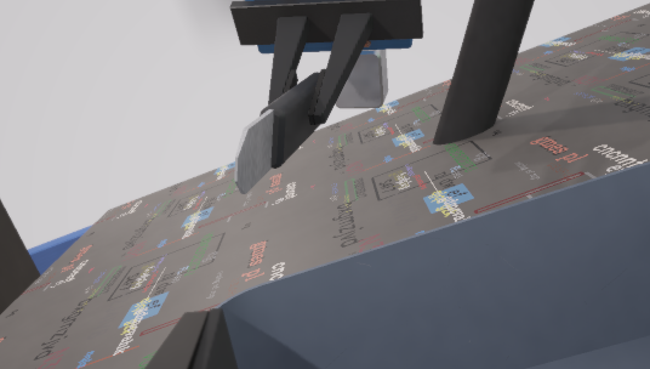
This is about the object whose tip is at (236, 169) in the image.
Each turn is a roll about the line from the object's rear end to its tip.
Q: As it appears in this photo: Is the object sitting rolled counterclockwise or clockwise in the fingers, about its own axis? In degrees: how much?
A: Clockwise, 8.5°
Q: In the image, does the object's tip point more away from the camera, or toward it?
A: Toward
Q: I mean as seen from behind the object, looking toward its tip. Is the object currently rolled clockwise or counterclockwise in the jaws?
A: Counterclockwise
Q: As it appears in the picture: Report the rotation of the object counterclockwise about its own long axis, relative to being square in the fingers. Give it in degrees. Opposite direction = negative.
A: -8.5
